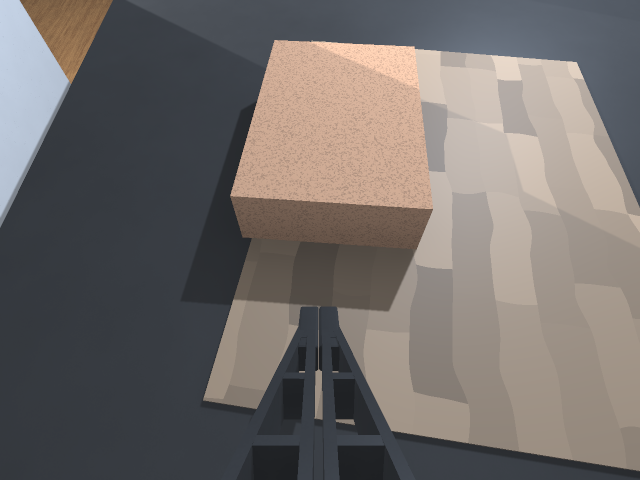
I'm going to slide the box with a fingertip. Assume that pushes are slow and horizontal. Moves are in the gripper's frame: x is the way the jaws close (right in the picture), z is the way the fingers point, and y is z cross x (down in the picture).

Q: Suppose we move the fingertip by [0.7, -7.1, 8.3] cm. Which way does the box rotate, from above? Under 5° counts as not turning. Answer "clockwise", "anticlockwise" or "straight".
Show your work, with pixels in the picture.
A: The push goes from [318, 317] to [330, 159].
In the picture, it goes mostly up.
The center of mass is at [337, 132]. Projected to the push's height, it's at [337, 120].
The push's line passes through the center of mass.
Pushing up, through the center of mass, slides it with almost no turn.
Answer: straight
